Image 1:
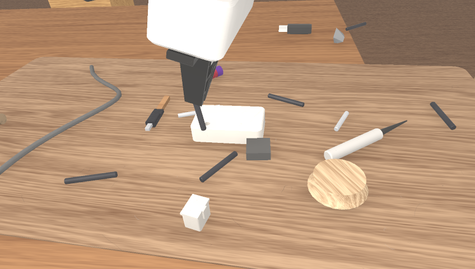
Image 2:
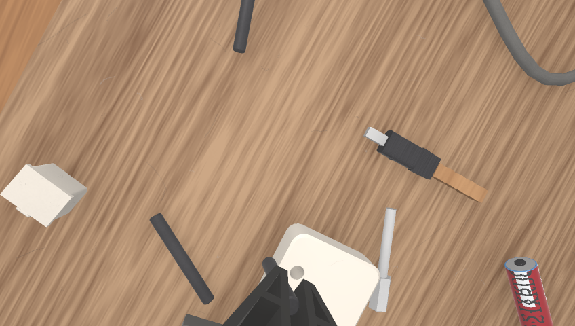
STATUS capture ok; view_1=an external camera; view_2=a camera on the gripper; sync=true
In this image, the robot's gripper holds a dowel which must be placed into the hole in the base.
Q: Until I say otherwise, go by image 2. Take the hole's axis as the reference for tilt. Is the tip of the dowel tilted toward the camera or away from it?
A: away
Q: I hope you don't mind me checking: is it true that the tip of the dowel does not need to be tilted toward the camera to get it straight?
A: No
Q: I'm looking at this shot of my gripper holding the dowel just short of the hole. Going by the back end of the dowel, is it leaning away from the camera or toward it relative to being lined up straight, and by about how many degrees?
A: Toward the camera, 5°
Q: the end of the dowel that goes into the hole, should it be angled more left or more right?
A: right
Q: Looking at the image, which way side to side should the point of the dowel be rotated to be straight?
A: Right
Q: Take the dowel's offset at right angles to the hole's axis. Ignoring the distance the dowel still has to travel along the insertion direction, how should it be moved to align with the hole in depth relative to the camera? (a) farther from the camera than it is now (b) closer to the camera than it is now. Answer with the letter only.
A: a
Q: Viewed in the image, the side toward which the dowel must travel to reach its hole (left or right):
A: Right
